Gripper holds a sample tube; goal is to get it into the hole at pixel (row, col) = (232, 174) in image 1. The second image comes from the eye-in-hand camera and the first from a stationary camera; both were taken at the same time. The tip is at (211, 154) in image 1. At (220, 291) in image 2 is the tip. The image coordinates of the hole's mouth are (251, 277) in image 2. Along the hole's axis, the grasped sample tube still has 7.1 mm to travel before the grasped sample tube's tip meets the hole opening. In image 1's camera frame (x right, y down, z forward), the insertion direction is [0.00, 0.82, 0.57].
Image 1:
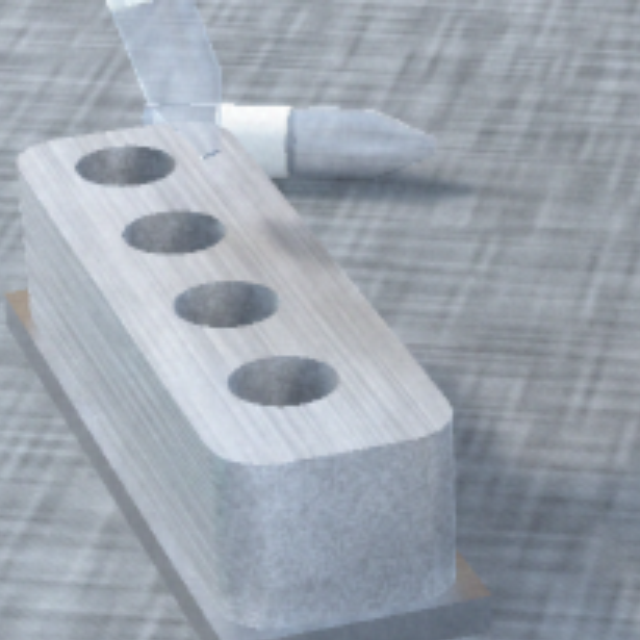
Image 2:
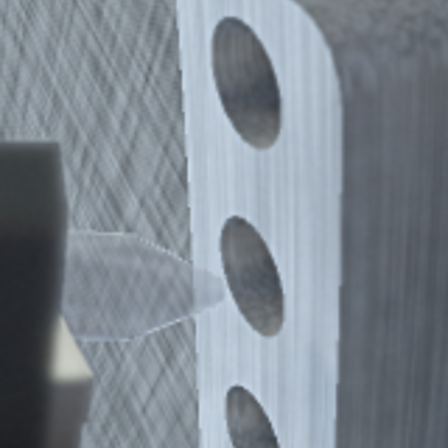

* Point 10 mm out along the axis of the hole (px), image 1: (169, 155)
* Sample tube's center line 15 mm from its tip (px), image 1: (165, 38)
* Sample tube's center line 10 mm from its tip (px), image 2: (116, 286)
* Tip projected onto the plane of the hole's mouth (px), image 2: (286, 267)
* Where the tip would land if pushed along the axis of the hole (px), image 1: (214, 208)
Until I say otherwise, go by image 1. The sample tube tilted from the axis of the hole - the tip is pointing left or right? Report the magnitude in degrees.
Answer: Right, 17.9 deg
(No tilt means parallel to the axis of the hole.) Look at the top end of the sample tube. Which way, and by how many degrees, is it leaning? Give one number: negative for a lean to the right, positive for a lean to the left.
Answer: +17.9°
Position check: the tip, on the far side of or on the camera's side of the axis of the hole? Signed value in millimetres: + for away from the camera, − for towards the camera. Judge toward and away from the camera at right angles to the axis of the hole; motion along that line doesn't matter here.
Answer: +7
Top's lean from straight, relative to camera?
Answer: 10.9° away from the camera.
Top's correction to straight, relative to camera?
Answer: 10.9° toward the camera.
